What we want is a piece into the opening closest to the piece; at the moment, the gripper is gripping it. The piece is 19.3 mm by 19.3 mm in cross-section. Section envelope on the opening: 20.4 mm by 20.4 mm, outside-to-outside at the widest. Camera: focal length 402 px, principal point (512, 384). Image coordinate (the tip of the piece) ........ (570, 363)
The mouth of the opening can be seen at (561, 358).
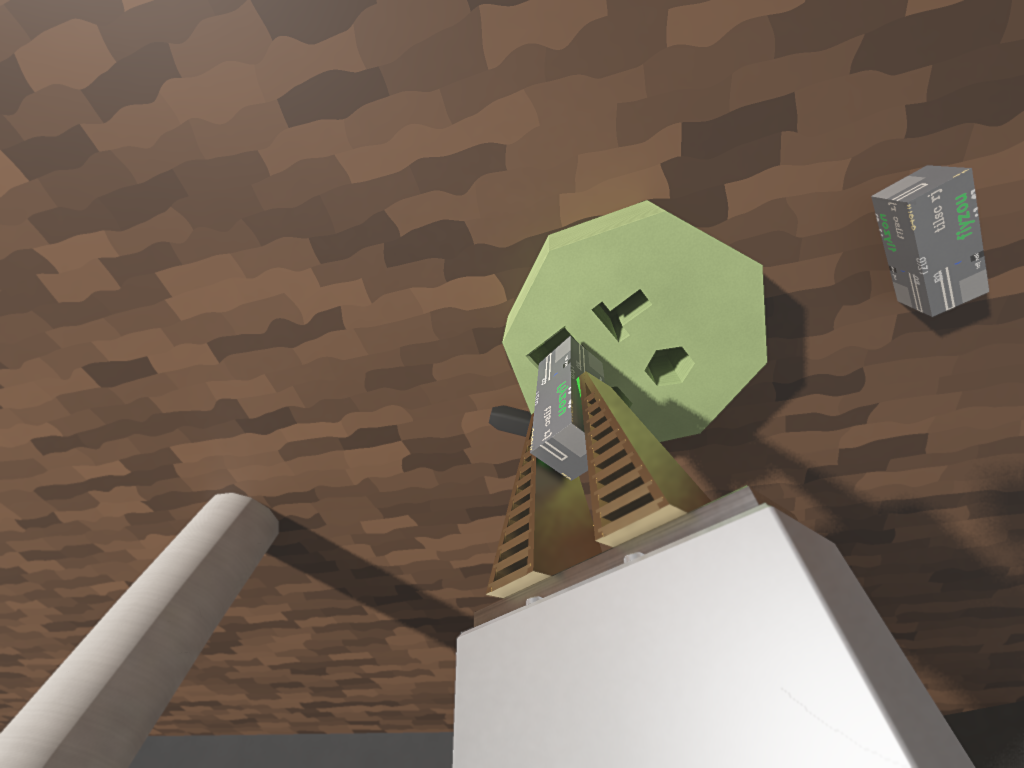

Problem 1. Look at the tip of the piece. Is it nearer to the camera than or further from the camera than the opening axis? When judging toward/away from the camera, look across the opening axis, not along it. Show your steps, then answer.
Tip at (570, 363), opening at (561, 358)
Gap along the axis ≈ 3.2 mm
Pushed straight in, it lands at (569, 359)
Its miss has a component of 1.9 px further from the camera
Scale that way ≈ 2.01 px/mm
Offset = 1.9 / 2.01 = 0.9 mm
Final answer: further

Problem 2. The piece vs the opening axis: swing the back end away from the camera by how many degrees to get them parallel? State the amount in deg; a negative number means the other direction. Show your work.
Tip at (570, 363)
50 mm back along its center line: (571, 447)
If it were straight, that would be at (578, 435)
The difference has a component of 11.8 px further from the camera
At about 2.36 px/mm, that's 11.8 / 2.36 = 5.0 mm
Its back end leans asin(5.0 / 50) = 6° that way, so its tip points nearer to the camera
Final answer: -6

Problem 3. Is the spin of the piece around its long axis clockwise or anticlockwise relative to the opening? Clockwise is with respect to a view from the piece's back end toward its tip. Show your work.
Across its tip, its midline runs from (554, 376) to (586, 349)
Matched to the opening, that would run from (553, 374) to (588, 351)
So it's rolled about 7° anticlockwise
Final answer: anticlockwise
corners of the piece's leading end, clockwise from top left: (538, 363), (570, 335), (602, 362), (570, 388)
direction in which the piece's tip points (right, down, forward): [0.11, -0.60, 0.79]
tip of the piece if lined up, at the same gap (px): (561, 362)
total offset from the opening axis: 3.9 mm
